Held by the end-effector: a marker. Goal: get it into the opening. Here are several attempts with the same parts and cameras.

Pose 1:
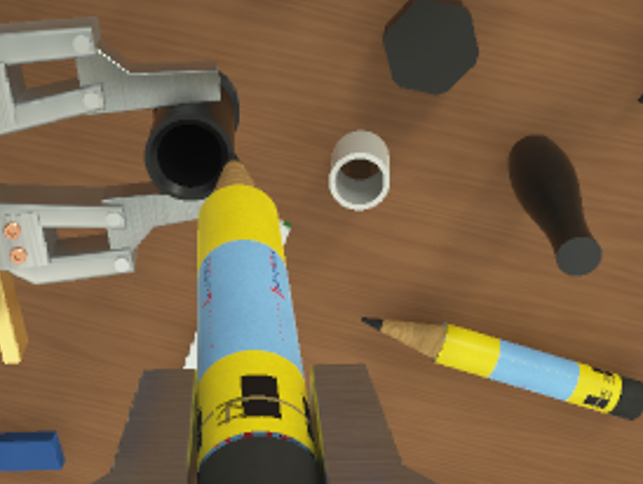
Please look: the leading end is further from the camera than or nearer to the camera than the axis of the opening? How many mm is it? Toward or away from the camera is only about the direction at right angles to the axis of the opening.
nearer, 10.8 mm
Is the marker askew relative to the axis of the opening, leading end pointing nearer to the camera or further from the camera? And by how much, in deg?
nearer, 5°
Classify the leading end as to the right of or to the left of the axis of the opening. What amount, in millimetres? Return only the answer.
right, 11.2 mm
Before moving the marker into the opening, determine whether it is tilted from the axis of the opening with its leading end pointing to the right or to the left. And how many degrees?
left, 3°
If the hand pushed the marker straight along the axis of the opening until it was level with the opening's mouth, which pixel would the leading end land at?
(233, 124)
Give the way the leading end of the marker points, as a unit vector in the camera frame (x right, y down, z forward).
[-0.03, -0.58, 0.82]
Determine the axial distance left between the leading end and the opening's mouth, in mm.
26.6 mm

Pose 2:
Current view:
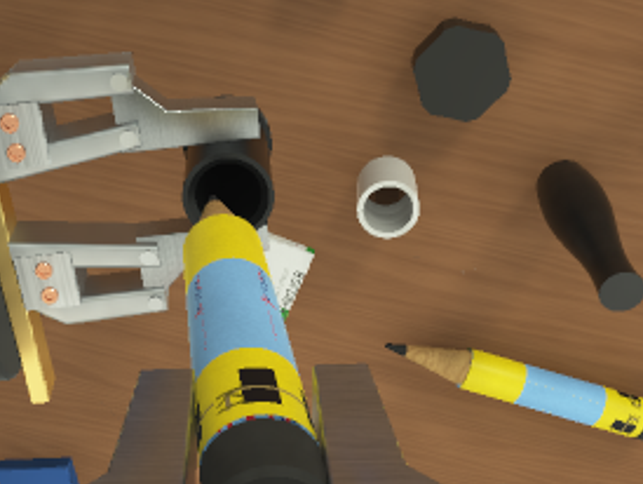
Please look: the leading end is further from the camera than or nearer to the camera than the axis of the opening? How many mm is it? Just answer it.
nearer, 5.5 mm
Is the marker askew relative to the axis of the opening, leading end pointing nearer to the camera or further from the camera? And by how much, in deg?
further, 2°
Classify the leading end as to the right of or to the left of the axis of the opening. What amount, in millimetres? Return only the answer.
left, 4.0 mm
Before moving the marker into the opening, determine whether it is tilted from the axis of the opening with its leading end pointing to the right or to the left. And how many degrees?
left, 4°
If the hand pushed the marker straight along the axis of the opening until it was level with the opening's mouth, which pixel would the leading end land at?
(213, 177)
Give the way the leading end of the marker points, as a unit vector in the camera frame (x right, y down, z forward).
[-0.08, -0.48, 0.88]
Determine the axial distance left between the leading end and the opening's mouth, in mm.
15.0 mm

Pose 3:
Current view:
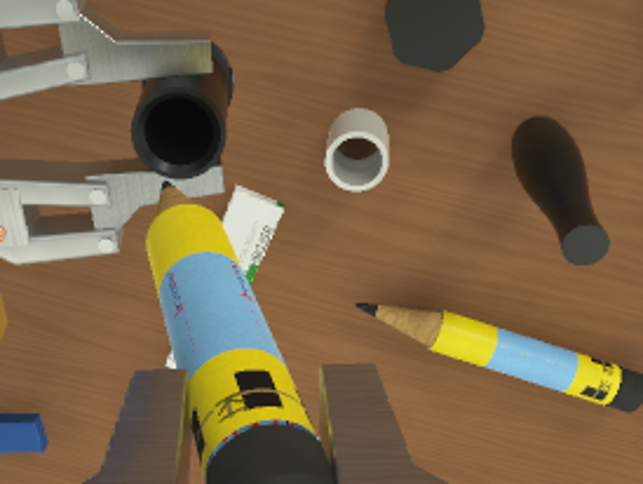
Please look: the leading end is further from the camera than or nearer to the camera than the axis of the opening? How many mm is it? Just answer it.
further, 6.8 mm
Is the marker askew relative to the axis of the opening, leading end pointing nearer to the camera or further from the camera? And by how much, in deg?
further, 3°
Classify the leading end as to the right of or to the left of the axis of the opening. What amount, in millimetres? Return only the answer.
left, 0.8 mm
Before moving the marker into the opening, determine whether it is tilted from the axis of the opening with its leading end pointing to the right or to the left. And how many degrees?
left, 11°
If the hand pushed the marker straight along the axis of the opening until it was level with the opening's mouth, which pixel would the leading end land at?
(170, 158)
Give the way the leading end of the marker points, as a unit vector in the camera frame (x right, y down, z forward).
[-0.19, -0.51, 0.84]
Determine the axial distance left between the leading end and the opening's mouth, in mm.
18.2 mm

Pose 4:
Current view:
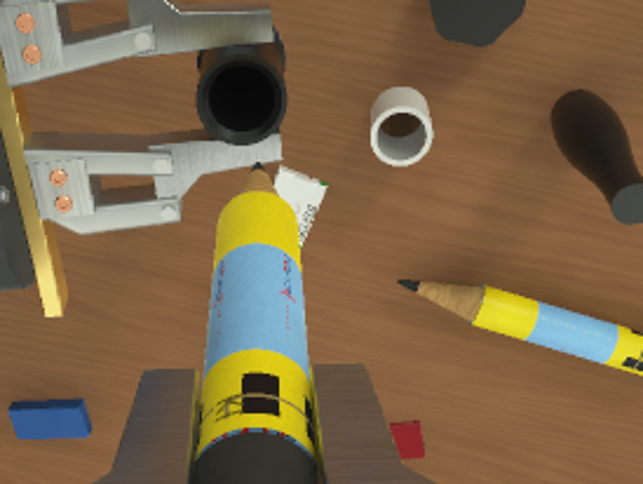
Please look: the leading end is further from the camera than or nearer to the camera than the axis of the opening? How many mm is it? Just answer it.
further, 7.8 mm
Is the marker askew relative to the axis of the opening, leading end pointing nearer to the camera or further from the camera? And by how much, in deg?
nearer, 3°
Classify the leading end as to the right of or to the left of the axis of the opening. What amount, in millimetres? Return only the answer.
right, 3.8 mm
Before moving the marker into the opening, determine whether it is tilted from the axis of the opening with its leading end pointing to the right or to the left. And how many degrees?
right, 1°
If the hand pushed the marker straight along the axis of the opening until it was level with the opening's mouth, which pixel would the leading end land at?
(256, 128)
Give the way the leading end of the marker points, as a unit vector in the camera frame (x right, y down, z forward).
[0.03, -0.56, 0.83]
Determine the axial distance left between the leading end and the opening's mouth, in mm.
29.7 mm

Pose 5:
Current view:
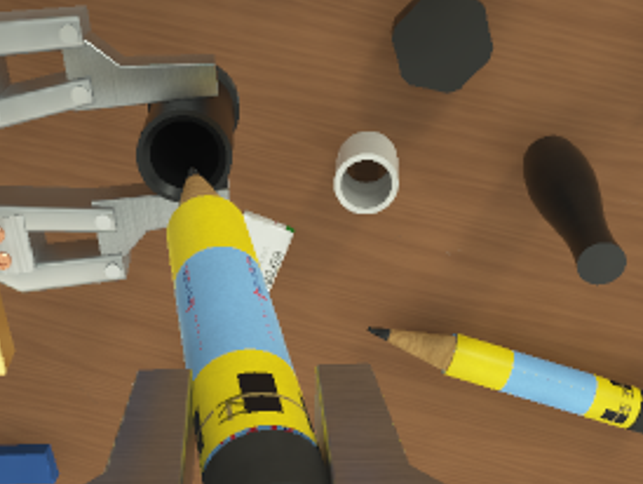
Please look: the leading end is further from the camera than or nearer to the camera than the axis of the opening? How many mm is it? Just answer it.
nearer, 0.8 mm
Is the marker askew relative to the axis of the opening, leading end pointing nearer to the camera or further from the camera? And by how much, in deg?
nearer, 2°
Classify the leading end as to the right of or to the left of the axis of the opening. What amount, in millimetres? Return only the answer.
right, 2.7 mm
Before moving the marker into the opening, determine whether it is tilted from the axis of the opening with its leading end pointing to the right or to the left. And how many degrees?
left, 9°
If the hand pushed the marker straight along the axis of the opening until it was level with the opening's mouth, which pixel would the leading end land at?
(194, 156)
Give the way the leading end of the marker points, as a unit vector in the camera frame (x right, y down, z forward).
[-0.13, -0.54, 0.83]
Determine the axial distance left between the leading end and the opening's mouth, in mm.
11.7 mm

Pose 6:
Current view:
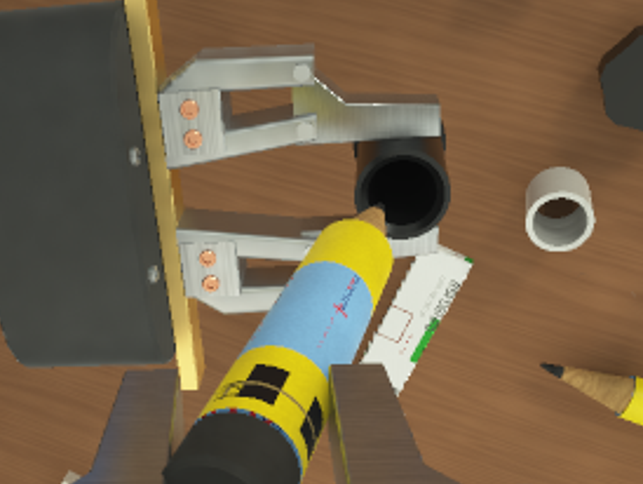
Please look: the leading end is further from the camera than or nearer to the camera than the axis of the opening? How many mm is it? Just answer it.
nearer, 3.4 mm
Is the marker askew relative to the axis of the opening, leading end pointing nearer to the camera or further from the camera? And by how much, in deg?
further, 2°
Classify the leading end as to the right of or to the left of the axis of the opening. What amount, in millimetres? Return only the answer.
left, 5.5 mm
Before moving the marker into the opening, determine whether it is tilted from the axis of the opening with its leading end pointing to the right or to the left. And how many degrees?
right, 10°
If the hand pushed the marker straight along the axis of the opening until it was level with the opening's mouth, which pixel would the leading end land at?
(380, 184)
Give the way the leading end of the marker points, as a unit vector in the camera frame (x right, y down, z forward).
[0.32, -0.45, 0.84]
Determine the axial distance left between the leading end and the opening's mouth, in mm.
15.7 mm

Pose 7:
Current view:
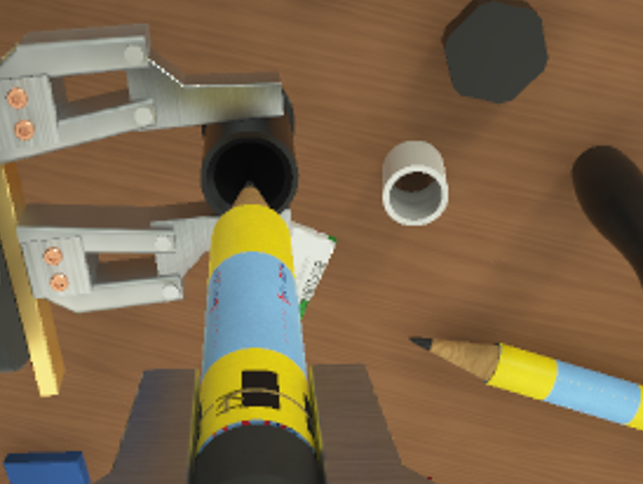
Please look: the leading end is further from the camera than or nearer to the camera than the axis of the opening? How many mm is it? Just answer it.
0.0 mm
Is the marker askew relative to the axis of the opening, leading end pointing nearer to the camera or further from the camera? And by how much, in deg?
0°
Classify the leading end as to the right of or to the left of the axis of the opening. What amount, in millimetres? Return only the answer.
0.0 mm
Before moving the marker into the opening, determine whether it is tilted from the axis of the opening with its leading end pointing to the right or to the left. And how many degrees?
0°
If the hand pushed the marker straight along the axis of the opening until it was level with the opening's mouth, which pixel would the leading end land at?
(249, 179)
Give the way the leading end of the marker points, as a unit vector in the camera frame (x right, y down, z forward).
[0.01, -0.51, 0.86]
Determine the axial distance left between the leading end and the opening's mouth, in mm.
3.6 mm

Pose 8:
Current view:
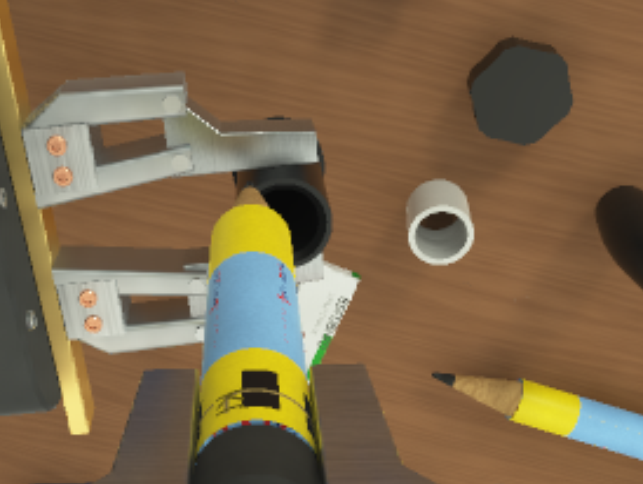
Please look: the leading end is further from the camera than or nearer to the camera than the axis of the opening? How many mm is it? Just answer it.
nearer, 11.7 mm
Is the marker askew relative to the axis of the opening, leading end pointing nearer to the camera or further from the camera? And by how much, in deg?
nearer, 1°
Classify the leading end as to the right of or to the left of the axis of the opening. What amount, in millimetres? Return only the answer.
left, 8.1 mm
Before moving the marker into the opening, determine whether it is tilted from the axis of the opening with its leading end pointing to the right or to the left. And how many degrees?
0°
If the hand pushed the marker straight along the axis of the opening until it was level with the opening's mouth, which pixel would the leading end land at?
(249, 183)
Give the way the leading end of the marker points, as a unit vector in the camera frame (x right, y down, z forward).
[0.01, -0.51, 0.86]
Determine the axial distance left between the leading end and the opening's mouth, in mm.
0.8 mm
